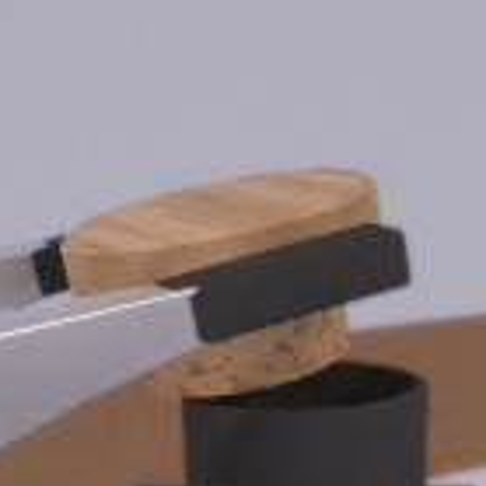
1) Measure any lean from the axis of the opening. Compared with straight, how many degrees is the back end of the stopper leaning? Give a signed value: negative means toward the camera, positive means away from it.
-5°
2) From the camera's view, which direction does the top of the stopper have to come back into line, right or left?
Right
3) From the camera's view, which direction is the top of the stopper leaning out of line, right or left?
Left
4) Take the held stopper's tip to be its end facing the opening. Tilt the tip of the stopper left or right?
Left
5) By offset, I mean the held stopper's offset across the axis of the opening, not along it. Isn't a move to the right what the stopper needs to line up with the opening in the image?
Yes
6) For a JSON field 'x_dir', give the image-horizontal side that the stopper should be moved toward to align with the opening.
right
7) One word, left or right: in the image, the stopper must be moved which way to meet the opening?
right
